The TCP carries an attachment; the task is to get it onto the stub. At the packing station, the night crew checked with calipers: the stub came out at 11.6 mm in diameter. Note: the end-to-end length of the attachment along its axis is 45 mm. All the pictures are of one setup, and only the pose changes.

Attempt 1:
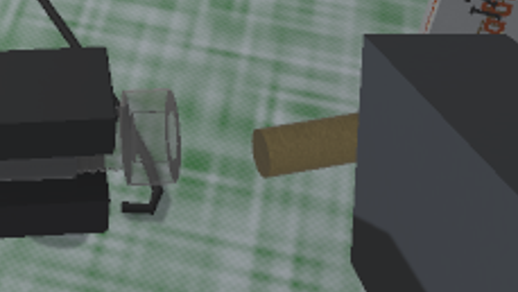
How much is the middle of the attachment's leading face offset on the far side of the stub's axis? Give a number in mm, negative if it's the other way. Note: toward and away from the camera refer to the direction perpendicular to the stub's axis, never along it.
+6.3

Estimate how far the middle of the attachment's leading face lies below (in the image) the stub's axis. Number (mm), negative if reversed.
-7.5
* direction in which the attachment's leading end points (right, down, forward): [1.00, -0.04, 0.08]

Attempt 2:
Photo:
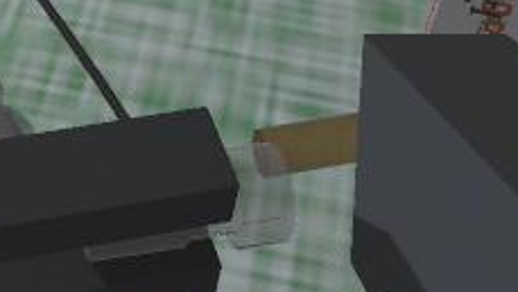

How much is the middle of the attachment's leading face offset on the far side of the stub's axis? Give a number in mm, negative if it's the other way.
-6.6

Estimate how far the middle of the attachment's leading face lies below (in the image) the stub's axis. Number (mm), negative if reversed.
+9.1
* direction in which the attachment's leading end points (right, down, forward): [0.97, -0.11, 0.21]

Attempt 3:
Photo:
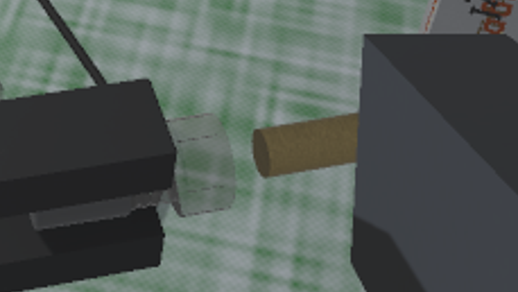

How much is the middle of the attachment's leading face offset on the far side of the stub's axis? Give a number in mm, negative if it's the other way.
0.0

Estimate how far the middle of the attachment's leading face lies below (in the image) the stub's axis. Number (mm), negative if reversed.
0.0
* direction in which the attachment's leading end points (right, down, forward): [0.97, -0.13, 0.19]
